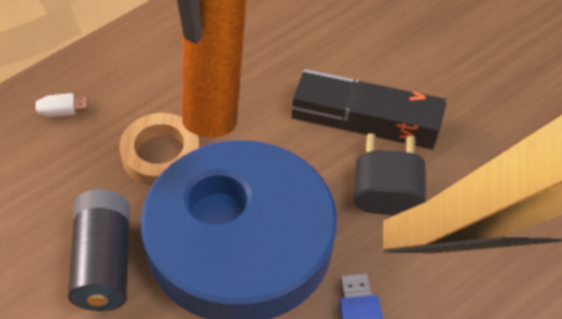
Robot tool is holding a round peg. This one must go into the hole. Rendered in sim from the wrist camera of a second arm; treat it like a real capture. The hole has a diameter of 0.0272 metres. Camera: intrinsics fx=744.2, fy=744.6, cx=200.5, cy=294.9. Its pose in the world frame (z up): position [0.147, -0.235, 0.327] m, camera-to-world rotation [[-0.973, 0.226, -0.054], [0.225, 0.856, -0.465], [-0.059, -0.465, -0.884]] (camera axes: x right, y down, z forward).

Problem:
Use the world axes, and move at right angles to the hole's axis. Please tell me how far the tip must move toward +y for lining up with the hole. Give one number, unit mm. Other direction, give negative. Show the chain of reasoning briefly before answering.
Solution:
Move to the right ≈ 1.1 mm, along [-0.98, 0.18, 0.00]
Move further from the camera ≈ -6.2 mm, along [-0.18, -0.98, 0.00]
y: 1.1 × 0.18 + -6.2 × -0.98 = 6.3 mm
Final answer: 6.3
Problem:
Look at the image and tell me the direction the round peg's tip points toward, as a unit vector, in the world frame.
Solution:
[0.13, 0.21, -0.97]
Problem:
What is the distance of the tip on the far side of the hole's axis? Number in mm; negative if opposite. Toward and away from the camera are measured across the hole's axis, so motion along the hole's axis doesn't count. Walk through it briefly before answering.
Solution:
Tip at (209, 120), hole at (217, 196)
Gap along the axis ≈ 44.6 mm
Pushed straight in, it lands at (214, 185)
Its miss has a component of 11.1 px further from the camera
Scale that way ≈ 1.79 px/mm
Offset = 11.1 / 1.79 = 6.2 mm
Final answer: 6.2
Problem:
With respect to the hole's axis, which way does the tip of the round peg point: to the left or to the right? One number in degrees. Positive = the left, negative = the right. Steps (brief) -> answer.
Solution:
Tip at (209, 120)
30 mm back along its center line: (212, 54)
If it were straight, that would be at (205, 66)
The difference has a component of 7.6 px to the right
At about 2.67 px/mm, that's 7.6 / 2.67 = 2.8 mm
Its back end leans asin(2.8 / 30) = 5° that way, so its tip points to the left
Final answer: 5
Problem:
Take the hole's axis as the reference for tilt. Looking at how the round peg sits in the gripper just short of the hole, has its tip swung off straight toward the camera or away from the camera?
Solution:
Its tip has swung 13° toward the camera.
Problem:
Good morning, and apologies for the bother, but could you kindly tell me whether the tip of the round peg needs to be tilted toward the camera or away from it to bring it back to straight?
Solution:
Away
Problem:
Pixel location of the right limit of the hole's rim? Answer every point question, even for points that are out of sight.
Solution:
(247, 194)
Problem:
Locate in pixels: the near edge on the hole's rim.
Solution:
(219, 221)
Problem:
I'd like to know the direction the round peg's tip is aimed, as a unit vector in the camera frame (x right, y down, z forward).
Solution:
[-0.03, 0.66, 0.75]
